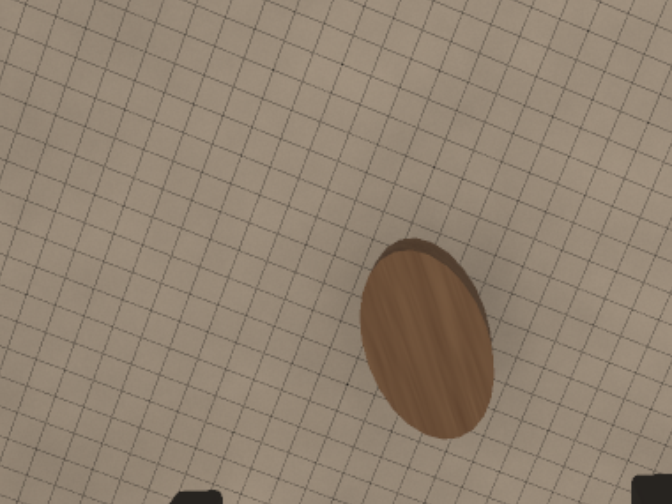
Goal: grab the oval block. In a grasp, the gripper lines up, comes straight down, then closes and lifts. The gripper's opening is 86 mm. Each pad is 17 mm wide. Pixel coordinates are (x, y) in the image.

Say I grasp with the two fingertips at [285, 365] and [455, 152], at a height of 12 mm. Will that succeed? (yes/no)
no
